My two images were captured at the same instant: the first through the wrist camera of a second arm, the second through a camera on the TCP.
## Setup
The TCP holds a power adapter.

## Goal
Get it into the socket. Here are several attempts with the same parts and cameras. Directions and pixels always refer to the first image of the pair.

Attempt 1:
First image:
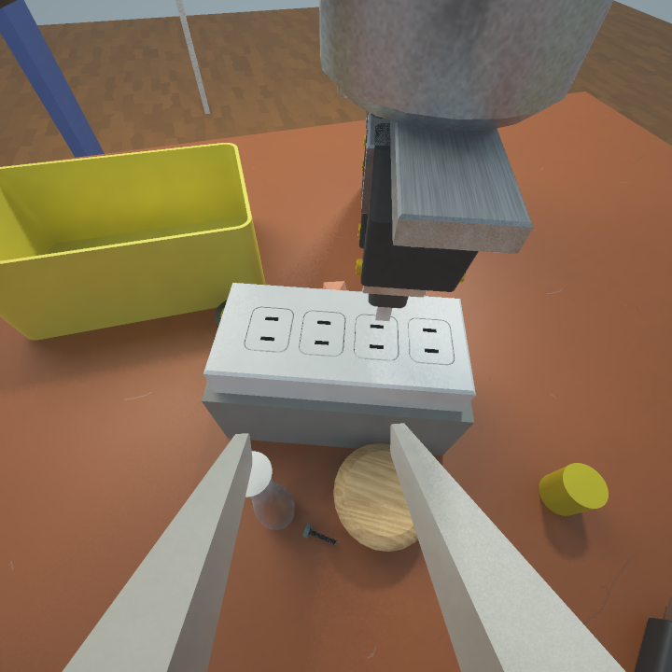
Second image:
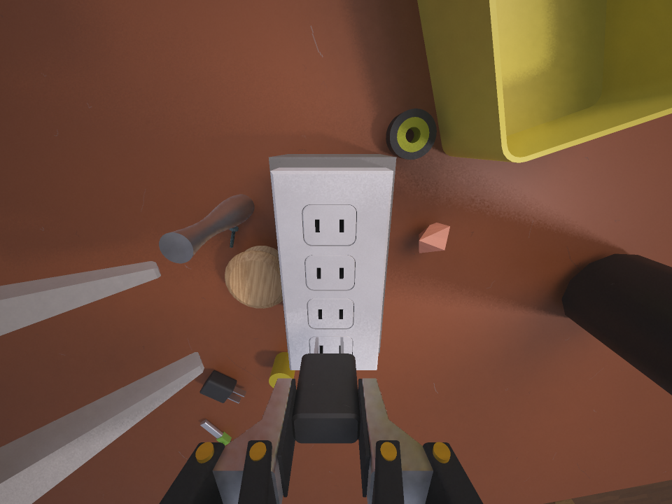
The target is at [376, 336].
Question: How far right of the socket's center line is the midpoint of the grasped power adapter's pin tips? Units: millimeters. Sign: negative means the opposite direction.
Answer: 0.0

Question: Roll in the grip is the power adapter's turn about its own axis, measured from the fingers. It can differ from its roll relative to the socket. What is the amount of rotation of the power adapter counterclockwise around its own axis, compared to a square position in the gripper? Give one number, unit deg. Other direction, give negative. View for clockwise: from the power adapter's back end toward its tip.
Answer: 0

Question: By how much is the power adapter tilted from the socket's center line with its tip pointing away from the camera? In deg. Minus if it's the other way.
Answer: 0

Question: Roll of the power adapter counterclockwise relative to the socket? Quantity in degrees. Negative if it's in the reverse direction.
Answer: 0
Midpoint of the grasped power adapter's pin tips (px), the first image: [382, 309]
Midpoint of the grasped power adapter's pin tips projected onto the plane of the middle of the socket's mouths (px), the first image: [376, 336]

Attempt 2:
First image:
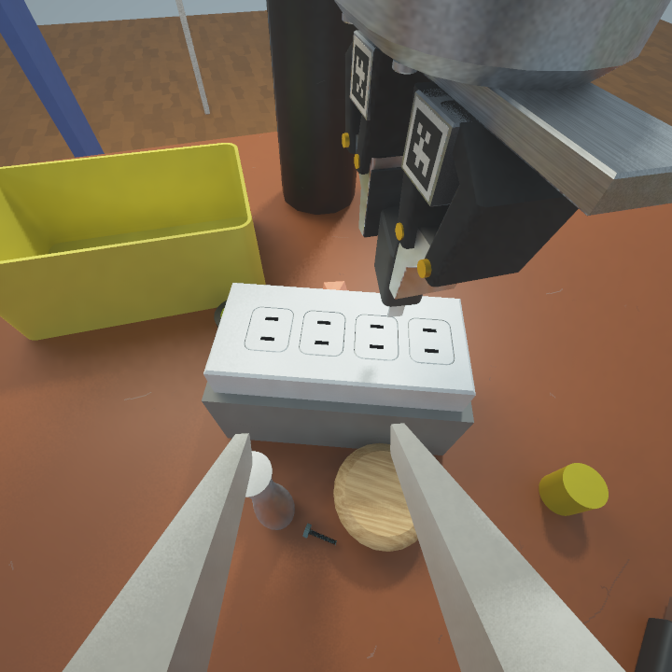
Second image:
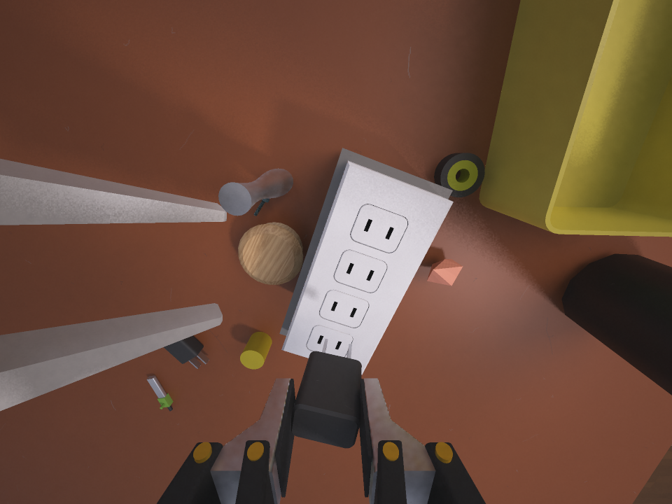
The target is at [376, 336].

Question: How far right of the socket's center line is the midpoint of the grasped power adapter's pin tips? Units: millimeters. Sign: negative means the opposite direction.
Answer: 3.8

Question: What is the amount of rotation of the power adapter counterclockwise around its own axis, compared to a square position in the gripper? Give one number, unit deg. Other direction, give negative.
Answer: -10

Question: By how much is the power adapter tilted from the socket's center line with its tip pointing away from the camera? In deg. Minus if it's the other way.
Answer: 5

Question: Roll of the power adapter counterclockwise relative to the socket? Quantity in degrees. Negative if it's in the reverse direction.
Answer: 10
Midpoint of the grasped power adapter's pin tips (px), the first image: [392, 303]
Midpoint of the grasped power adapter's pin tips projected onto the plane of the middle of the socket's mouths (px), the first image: [383, 339]

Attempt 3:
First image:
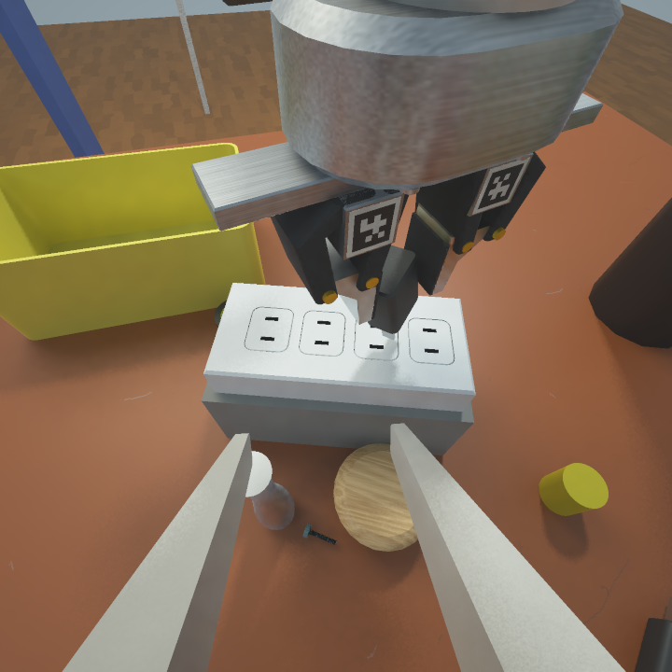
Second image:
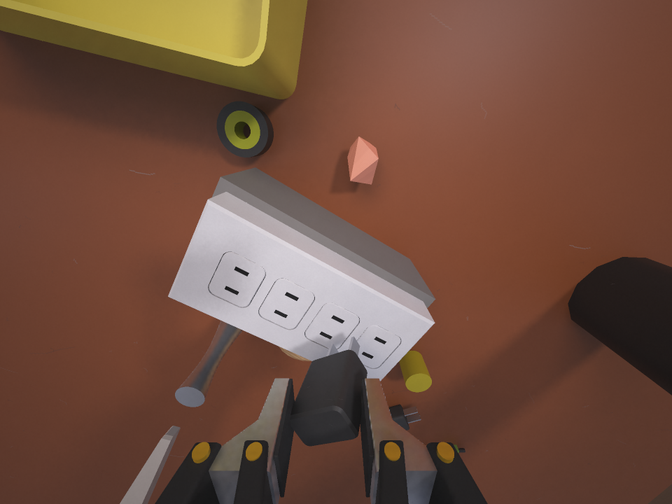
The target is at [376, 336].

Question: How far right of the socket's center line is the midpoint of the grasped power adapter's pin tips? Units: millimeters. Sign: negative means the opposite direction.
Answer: 7.8

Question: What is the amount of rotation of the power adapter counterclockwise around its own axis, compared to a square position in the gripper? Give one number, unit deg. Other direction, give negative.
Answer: 31

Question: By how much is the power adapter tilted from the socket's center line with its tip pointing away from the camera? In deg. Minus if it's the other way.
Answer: 7

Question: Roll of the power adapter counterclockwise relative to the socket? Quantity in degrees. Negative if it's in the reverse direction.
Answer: -28
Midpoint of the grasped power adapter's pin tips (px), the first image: [394, 327]
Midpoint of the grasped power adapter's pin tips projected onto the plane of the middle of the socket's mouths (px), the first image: [392, 336]

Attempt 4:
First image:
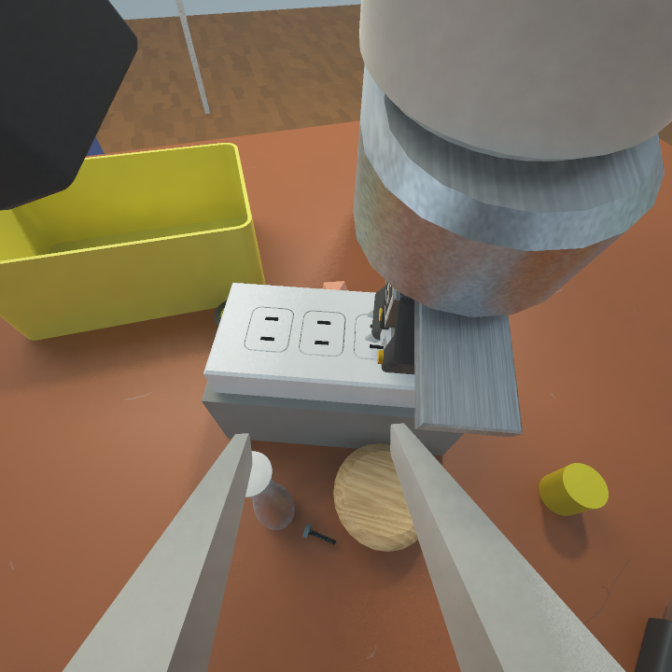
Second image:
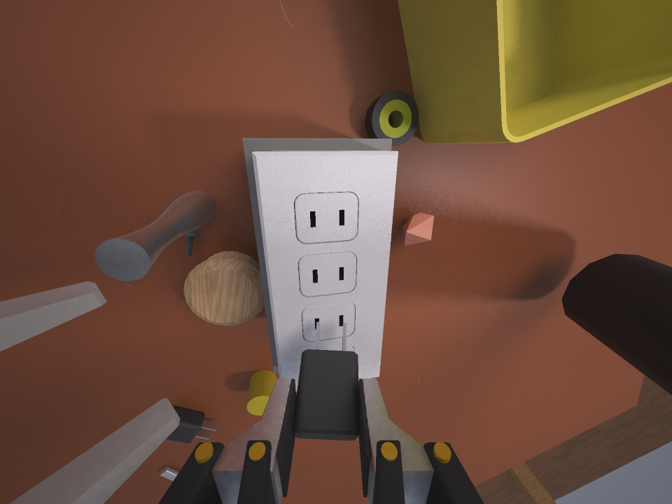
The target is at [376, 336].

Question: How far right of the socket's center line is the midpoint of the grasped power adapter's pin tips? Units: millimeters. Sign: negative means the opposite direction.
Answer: -3.4

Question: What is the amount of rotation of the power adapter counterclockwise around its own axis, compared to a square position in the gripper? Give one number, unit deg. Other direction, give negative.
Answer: -2

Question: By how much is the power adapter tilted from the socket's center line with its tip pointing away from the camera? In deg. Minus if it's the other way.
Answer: 10

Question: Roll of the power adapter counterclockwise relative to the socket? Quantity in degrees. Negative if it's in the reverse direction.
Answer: 0
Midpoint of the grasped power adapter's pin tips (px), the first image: [371, 328]
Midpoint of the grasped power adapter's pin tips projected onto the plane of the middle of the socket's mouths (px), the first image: [369, 336]

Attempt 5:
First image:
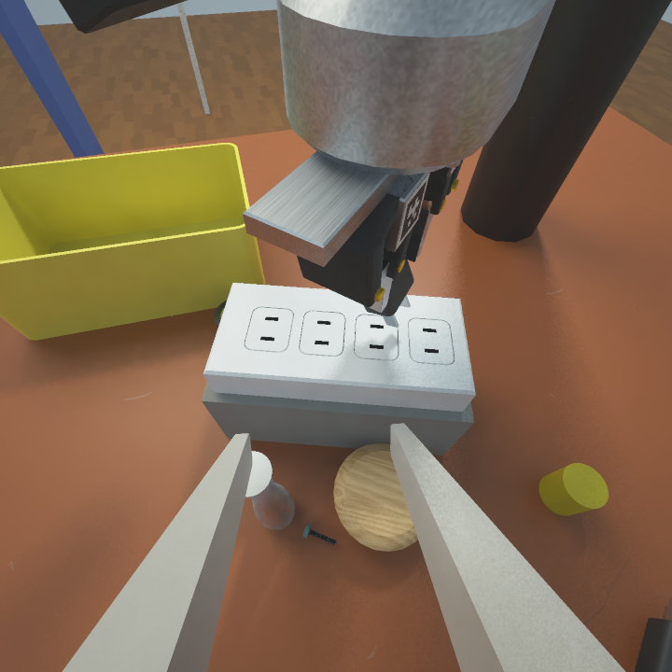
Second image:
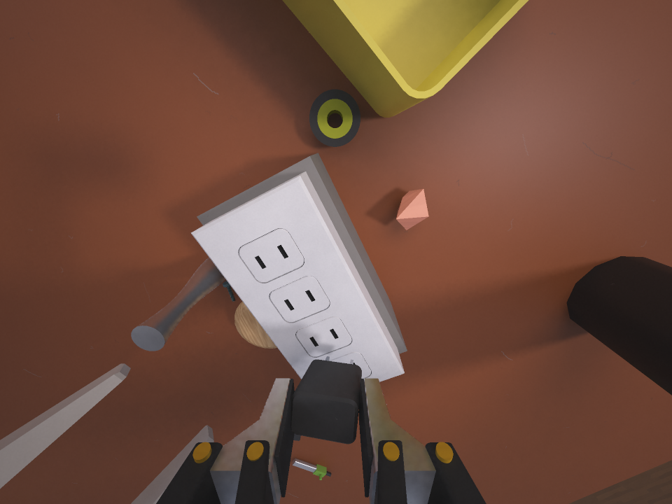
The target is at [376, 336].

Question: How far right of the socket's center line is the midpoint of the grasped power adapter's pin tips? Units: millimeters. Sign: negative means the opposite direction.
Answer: 8.4

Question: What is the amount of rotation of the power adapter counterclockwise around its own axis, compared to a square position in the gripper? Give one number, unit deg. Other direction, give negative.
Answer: -4

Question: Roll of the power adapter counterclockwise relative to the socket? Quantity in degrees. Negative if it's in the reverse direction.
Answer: -29
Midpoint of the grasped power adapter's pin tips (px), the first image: [398, 315]
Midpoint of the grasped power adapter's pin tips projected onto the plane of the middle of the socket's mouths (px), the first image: [395, 329]

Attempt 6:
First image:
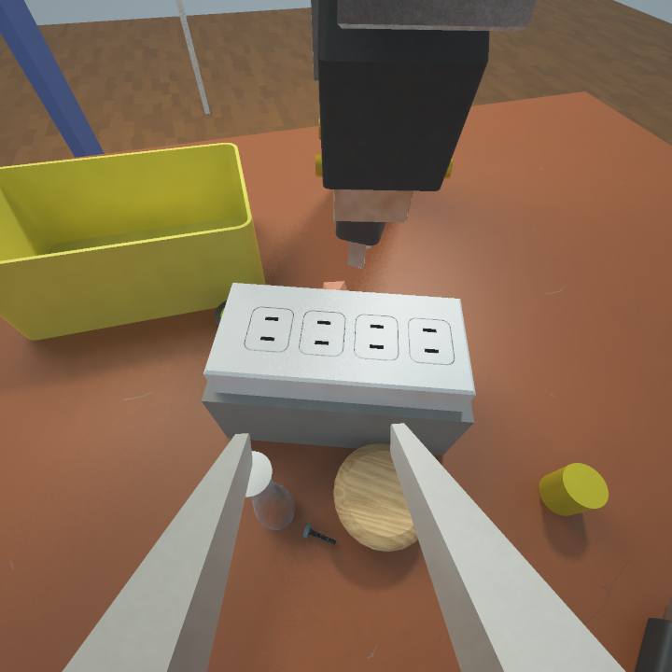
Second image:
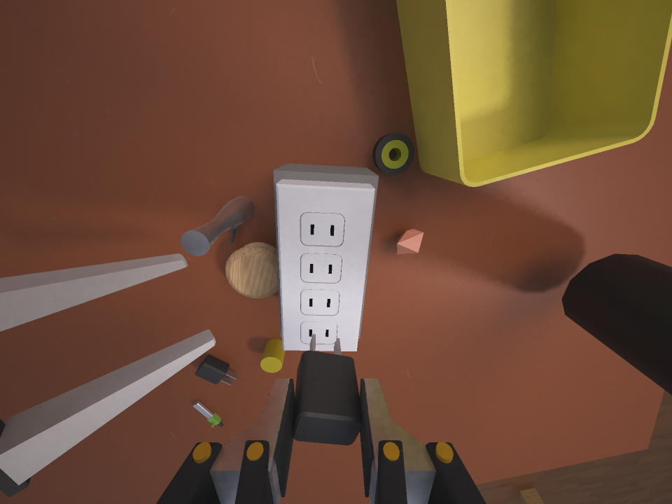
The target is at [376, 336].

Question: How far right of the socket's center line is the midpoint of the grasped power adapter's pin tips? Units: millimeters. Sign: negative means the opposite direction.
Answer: -13.1

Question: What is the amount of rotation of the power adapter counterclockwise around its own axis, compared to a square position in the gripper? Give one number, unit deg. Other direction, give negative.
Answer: -16

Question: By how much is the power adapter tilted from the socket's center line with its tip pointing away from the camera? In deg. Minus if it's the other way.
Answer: -2

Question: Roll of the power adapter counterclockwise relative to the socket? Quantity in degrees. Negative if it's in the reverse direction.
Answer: -13
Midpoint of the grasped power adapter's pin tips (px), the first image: [359, 256]
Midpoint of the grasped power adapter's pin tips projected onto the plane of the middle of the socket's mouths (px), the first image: [352, 328]
